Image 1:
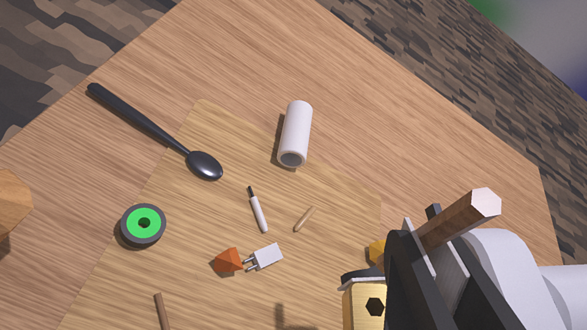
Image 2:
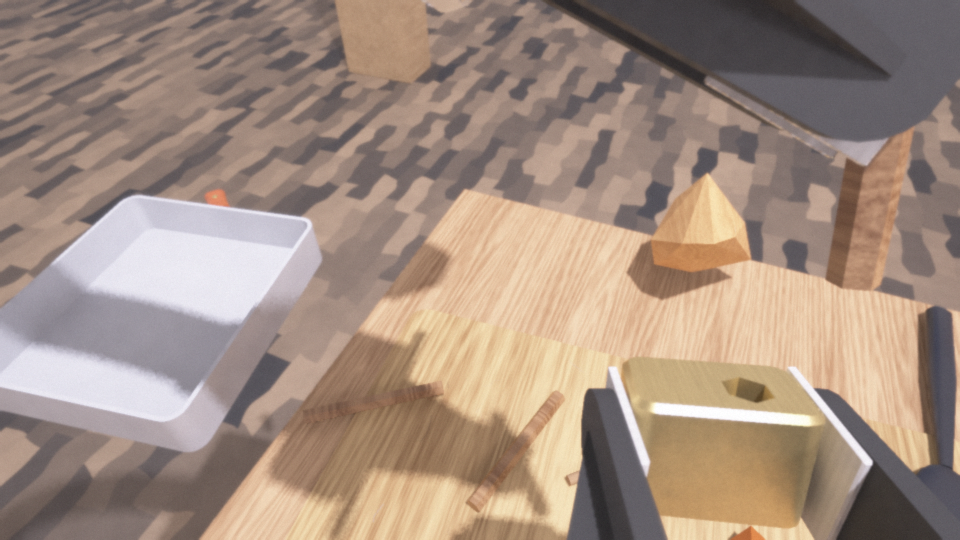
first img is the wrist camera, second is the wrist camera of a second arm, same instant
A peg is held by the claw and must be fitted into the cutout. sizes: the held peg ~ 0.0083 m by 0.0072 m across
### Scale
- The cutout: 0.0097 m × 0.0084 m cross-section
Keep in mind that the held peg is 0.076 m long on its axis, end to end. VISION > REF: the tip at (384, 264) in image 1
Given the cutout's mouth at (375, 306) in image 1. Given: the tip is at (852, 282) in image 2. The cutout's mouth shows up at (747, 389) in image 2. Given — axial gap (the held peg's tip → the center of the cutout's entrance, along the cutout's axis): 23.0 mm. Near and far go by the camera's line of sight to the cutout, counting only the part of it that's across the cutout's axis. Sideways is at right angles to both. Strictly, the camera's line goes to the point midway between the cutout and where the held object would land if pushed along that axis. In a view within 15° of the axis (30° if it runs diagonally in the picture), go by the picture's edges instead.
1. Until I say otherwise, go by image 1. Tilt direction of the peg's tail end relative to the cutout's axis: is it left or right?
Right

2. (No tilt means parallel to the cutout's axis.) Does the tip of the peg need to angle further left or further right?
Further right

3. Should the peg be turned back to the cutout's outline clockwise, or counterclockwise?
clockwise

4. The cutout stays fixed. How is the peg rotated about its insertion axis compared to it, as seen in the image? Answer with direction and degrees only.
counterclockwise 13 degrees

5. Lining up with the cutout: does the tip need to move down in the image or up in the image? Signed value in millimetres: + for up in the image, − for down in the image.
-13.9

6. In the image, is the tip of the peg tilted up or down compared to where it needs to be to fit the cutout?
up

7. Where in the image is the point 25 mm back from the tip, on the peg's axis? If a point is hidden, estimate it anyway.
(405, 251)

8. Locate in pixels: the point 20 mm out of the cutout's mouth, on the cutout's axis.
(386, 298)

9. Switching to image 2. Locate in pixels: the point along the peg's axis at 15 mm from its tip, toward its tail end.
(868, 199)

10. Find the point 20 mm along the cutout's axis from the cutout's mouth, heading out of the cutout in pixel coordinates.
(766, 293)

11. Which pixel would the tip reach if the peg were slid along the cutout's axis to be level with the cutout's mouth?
(823, 395)

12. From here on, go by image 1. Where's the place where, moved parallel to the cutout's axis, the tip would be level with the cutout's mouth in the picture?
(372, 277)

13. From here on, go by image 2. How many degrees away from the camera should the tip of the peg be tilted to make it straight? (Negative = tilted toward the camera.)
-5°

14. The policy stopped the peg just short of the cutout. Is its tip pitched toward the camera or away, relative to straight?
Its tip is pitched away from the camera.
